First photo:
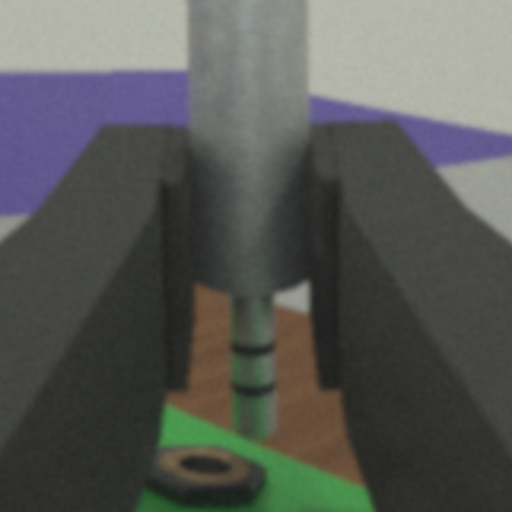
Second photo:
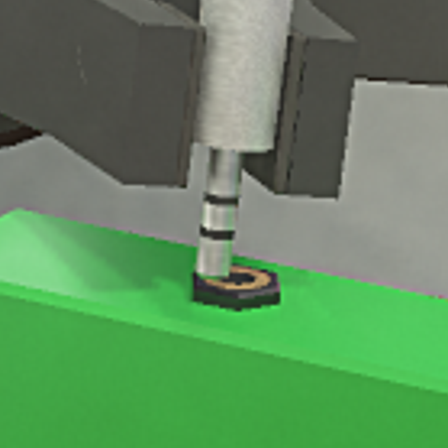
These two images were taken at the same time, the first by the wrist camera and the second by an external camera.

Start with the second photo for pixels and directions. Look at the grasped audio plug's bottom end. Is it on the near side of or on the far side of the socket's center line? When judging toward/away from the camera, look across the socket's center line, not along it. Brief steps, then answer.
The second photo: bottom at (211, 277), socket at (236, 278)
The first photo: bottom at (254, 434), socket at (204, 465)
Let g be the gap along the axis, d the offset away from the second photo's camera, and s the offset to the right in the second photo
s ≈ -2.5 mm
In the second photo it looks 0.0 mm out along the axis: 0.94 g + 0.33 d = 0.0
In the first photo it looks 3.0 mm out along the axis: 0.92 g - 0.38 d + 0.1 s = 3.0
Solving: g = 1.6 mm, d = -4.6 mm
Answer: Near side
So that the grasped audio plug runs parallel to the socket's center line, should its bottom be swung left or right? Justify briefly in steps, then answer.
Bottom at (211, 277)
20 mm back along its center line: (236, 82)
If it were straight, that would be at (219, 86)
The difference has a component of 16.9 px right
At about 9.97 px/mm, that's 16.9 / 9.97 = 1.7 mm
Its upper end leans asin(1.7 / 20) = 5° that way, so its bottom points left
Answer: Right
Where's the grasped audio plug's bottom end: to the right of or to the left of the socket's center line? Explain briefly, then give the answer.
Bottom at (211, 277), socket at (236, 278)
Gap along the axis ≈ 1.6 mm
Pushed straight in, it lands at (210, 292)
Its miss has a component of 24.9 px left
Scale that way ≈ 9.8 px/mm
Offset = 24.9 / 9.8 = 2.5 mm
Answer: Left
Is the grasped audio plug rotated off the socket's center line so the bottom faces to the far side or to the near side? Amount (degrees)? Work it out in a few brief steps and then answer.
If it were straight, the grasped audio plug would be seen about 71° from end-on
It's seen about 78° from end-on
Its upper end leans 78 - 71 = 7° to the far side, so its bottom points to the near side
Answer: Near side, 7°
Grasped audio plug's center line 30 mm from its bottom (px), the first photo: (248, 76)
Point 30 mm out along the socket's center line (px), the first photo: (243, 94)
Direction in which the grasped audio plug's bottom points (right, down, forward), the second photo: [-0.13, 0.98, 0.14]
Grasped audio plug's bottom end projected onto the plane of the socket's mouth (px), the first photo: (252, 452)
